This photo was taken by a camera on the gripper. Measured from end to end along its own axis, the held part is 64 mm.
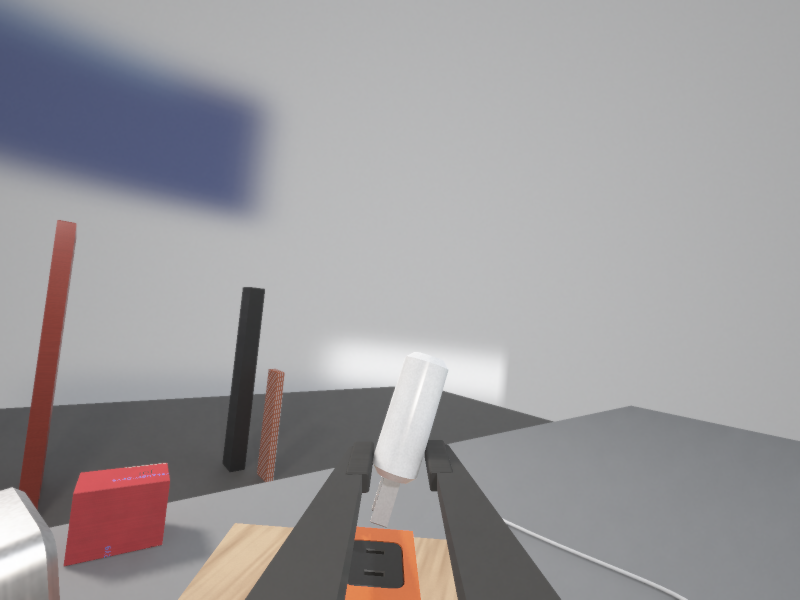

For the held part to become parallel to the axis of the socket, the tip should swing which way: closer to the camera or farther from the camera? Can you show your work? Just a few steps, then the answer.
If it were straight, the held part would be seen about 63° from end-on
It's seen about 73° from end-on
Its upper end leans 73 - 63 = 10° farther from the camera, so its tip points closer to the camera
Final answer: Farther
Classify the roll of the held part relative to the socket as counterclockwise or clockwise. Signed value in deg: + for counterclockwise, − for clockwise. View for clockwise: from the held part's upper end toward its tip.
-1
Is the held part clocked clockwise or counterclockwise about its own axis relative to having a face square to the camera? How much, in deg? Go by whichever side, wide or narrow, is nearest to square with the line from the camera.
Counterclockwise, 5°
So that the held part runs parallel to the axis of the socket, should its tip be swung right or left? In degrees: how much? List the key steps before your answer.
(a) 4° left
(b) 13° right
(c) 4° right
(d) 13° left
Tip at (378, 518)
50 mm back along its center line: (418, 389)
If it were straight, that would be at (391, 385)
The difference has a component of 28.0 px right
At about 2.53 px/mm, that's 28.0 / 2.53 = 11.1 mm
Its upper end leans asin(11.1 / 50) = 13° that way, so its tip points left
Final answer: b
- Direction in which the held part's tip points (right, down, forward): [-0.31, 0.93, -0.21]
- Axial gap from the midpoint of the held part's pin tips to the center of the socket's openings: 16.4 mm
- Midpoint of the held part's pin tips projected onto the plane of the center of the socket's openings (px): (374, 562)
